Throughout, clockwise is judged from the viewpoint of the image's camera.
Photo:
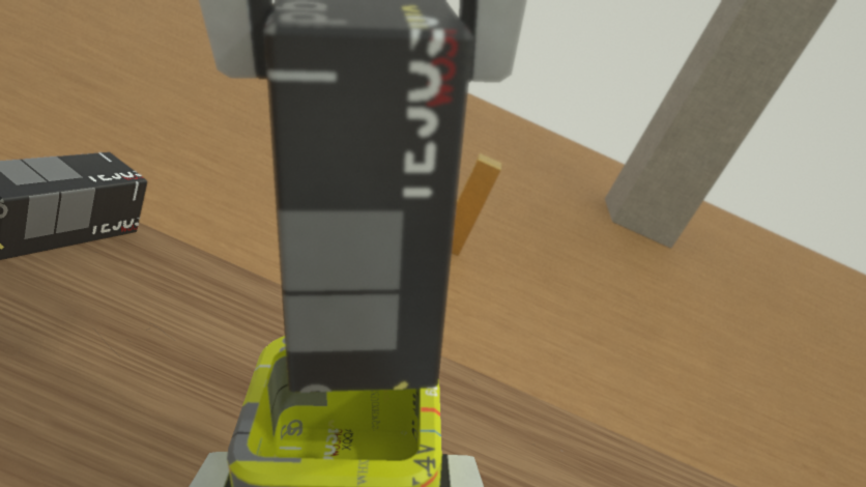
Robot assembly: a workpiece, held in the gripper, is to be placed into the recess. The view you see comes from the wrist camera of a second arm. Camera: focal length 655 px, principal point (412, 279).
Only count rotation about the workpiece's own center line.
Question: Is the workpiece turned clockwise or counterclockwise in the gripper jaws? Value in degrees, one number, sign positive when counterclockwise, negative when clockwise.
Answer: 7
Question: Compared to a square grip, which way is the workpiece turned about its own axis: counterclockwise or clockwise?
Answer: counterclockwise
